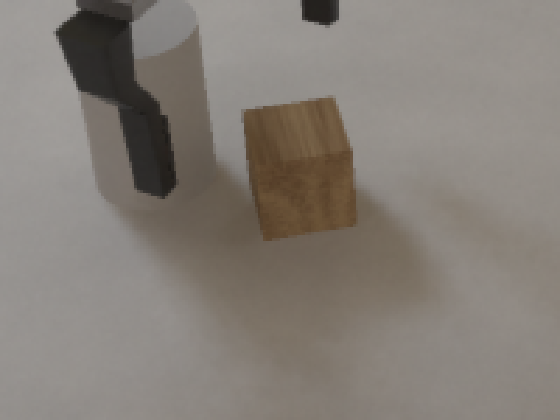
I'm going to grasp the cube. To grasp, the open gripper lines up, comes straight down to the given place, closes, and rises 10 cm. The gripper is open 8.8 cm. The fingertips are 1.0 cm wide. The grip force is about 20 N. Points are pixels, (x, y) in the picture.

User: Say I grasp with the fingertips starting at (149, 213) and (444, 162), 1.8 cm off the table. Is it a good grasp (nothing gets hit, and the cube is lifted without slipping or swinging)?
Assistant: Yes
